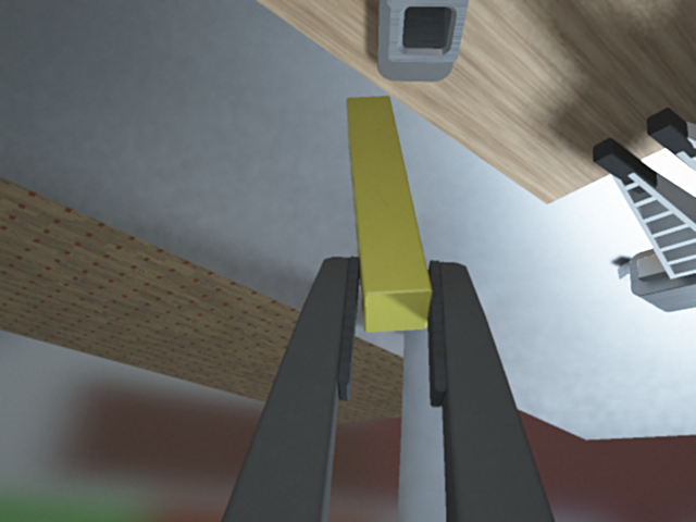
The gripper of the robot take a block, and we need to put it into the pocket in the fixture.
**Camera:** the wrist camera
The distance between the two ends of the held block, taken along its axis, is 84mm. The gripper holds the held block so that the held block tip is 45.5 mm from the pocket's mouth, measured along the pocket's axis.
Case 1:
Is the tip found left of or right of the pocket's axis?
left
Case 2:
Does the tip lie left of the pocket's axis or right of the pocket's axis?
left
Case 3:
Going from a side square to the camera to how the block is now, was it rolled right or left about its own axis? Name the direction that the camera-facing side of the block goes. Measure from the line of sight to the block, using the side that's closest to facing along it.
right
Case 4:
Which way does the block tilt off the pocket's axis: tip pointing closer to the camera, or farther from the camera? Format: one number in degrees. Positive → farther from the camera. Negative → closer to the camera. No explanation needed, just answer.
+14
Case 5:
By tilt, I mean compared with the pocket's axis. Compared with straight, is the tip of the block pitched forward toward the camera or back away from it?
The tip is pitched back away from the camera.
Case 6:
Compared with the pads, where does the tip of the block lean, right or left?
left
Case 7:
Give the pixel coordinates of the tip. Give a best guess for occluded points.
[368, 116]
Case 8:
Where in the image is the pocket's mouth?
[426, 31]
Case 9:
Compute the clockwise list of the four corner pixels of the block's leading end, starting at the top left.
[347, 98], [389, 96], [387, 132], [348, 134]
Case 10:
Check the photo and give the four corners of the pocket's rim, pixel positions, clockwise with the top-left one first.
[404, 9], [453, 9], [445, 51], [401, 50]
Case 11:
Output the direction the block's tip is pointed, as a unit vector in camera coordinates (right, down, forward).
[-0.05, -0.73, 0.68]
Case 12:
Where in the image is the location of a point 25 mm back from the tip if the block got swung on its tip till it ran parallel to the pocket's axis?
[364, 173]
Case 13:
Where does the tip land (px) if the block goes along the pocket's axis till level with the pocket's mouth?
[374, 31]
